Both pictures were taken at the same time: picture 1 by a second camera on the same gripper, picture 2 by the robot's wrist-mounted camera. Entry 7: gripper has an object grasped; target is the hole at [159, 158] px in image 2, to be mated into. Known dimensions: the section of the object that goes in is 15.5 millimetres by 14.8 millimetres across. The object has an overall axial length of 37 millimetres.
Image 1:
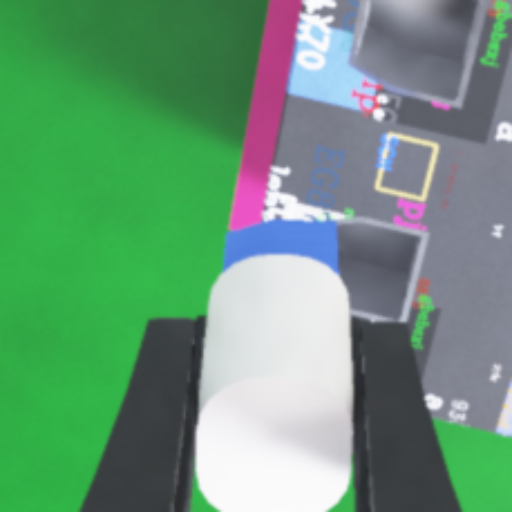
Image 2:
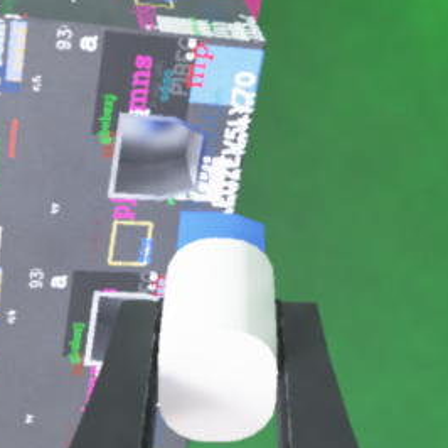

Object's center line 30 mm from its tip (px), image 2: (218, 357)
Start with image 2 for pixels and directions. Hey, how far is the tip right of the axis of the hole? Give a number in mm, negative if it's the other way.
7.1
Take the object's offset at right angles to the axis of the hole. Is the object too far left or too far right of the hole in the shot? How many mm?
Right, 7.1 mm
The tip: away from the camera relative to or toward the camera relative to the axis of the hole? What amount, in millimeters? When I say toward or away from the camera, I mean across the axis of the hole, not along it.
Away, 12.2 mm
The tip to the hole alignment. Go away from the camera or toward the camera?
Toward
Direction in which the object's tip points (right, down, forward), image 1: [-0.05, -0.42, 0.91]
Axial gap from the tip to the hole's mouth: 16.5 mm
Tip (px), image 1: (280, 266)
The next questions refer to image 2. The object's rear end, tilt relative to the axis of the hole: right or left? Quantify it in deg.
Left, 10°
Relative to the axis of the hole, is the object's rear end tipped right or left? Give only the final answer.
Left
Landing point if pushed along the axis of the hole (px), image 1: (301, 202)
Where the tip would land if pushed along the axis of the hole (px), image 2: (208, 202)
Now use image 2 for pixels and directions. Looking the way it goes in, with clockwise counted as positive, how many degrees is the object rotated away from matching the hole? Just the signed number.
-8
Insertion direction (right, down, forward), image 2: [-0.22, -0.40, 0.89]
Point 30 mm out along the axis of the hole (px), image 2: (177, 244)
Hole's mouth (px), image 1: (361, 267)
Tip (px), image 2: (221, 248)
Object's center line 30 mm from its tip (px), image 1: (275, 412)
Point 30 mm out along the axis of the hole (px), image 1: (331, 398)
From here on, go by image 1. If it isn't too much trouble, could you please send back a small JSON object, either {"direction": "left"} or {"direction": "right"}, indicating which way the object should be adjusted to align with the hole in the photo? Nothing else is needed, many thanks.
{"direction": "right"}
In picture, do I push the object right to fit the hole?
Yes
